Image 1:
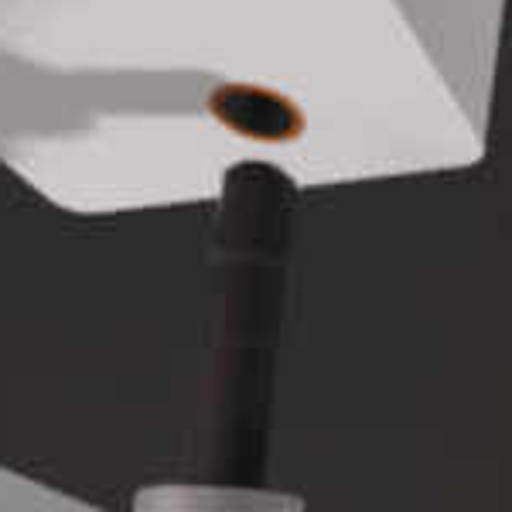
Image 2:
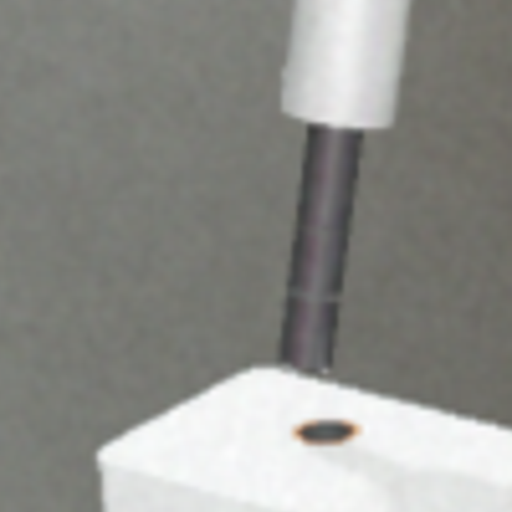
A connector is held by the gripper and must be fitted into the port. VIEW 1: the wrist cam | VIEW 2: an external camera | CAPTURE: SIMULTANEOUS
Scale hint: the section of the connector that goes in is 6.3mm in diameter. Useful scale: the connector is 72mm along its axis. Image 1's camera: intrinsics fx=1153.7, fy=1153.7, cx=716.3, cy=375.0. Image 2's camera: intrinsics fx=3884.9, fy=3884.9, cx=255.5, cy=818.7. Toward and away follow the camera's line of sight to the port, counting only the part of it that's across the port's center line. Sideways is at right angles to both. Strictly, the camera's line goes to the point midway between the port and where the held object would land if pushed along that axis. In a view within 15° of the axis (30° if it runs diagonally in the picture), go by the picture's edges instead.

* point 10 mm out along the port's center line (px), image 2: (322, 351)
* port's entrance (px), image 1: (258, 113)

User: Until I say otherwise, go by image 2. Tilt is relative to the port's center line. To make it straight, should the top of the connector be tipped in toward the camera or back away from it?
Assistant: It should be tipped 9 degrees in toward the camera.

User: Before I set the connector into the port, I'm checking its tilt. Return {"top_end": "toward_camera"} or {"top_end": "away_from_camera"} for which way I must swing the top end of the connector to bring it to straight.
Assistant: {"top_end": "toward_camera"}
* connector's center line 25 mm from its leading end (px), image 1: (229, 439)
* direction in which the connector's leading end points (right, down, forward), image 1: [0.01, -0.97, 0.24]
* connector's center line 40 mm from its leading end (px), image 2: (349, 26)

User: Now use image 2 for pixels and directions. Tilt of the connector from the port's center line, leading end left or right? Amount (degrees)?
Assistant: left, 10°

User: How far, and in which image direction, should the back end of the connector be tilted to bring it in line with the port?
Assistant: 10° to the left

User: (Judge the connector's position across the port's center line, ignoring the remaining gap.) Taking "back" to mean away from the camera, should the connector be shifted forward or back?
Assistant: forward
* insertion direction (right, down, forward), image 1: [0.02, -0.89, 0.46]
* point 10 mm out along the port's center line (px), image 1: (236, 200)
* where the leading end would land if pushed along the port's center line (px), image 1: (276, 105)
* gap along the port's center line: 7.4 mm
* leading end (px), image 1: (260, 169)
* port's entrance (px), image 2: (326, 431)
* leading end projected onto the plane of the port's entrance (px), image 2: (306, 429)
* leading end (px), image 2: (303, 370)
